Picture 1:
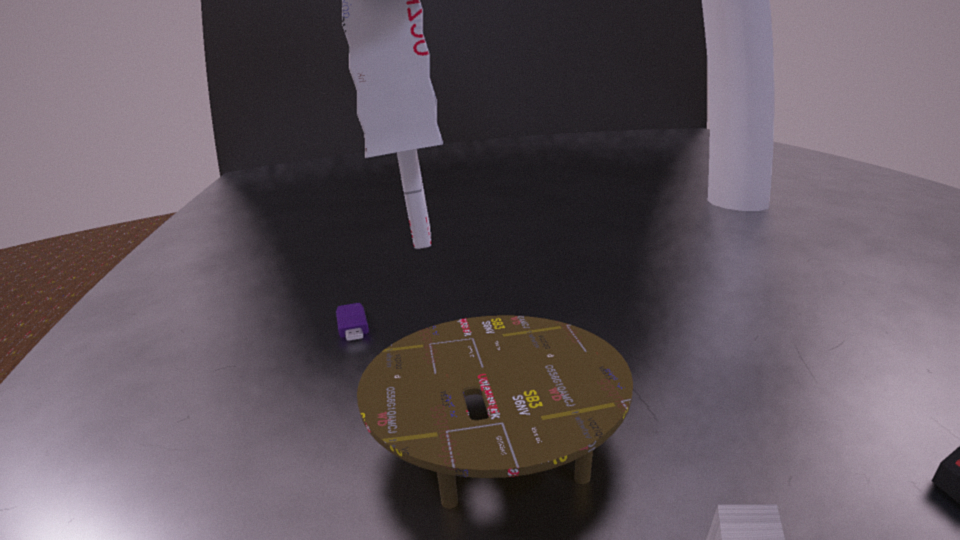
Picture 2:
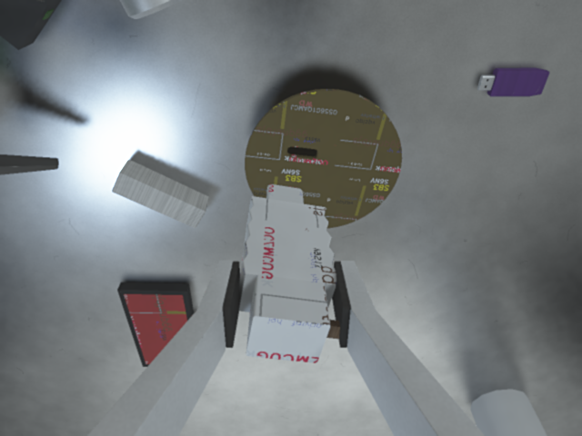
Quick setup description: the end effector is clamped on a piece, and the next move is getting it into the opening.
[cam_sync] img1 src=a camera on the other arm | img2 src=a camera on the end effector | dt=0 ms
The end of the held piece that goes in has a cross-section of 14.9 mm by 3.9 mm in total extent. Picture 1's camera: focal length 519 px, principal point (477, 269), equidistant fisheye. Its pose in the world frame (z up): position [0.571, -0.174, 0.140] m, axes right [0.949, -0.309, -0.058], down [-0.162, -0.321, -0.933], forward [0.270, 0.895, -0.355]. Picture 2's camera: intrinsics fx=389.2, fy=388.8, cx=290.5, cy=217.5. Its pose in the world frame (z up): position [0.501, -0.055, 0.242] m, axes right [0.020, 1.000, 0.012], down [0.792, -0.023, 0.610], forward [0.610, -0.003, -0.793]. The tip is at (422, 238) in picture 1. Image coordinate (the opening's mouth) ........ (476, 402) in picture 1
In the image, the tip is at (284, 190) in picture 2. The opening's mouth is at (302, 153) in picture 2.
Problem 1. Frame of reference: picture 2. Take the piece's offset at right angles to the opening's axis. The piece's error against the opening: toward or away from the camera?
Toward

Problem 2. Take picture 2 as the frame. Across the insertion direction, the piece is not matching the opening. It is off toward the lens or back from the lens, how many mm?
Toward the lens, 13.0 mm.

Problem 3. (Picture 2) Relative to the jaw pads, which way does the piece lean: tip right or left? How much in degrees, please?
left, 1°

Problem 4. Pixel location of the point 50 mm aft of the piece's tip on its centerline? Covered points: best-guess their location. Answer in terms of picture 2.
(285, 266)

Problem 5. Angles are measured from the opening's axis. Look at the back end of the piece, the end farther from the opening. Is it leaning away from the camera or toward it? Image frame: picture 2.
Toward it

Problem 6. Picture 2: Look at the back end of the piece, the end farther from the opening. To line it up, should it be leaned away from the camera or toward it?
Away

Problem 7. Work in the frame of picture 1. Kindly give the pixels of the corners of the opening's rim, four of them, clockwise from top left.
(462, 388), (480, 385), (491, 417), (470, 420)

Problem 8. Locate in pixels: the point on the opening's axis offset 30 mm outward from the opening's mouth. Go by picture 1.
(469, 314)

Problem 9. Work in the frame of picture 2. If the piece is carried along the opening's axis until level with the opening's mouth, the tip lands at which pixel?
(284, 132)

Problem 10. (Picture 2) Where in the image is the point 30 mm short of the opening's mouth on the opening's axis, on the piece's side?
(304, 181)

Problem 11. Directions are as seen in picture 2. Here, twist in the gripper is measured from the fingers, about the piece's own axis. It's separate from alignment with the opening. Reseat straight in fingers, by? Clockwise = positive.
-10°

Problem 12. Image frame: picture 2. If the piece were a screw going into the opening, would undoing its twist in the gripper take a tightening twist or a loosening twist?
It would take a loosening twist of 10 degrees.

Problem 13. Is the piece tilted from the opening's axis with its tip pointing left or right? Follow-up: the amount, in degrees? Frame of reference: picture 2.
left, 1°

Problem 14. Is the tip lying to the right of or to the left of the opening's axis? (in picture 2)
left

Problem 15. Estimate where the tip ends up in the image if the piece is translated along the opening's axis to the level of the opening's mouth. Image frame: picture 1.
(443, 429)

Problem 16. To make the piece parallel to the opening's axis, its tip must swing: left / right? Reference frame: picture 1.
left

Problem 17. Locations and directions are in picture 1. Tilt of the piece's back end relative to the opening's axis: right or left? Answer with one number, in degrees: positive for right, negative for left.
-5
